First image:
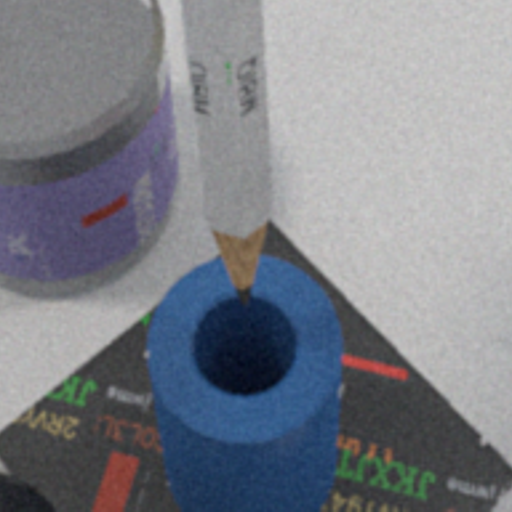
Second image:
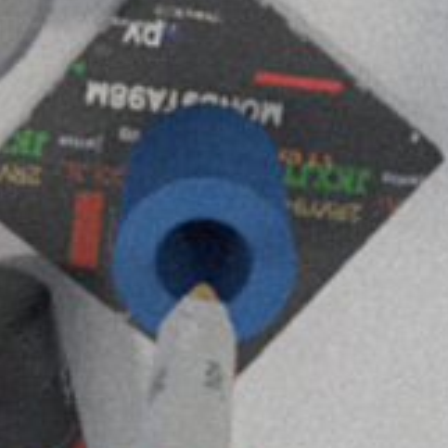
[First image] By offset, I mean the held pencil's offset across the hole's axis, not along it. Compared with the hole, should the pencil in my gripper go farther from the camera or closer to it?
It should go closer to the camera.

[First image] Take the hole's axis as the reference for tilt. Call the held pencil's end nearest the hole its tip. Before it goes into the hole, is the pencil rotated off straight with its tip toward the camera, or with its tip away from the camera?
It's rotated with its tip toward the camera.
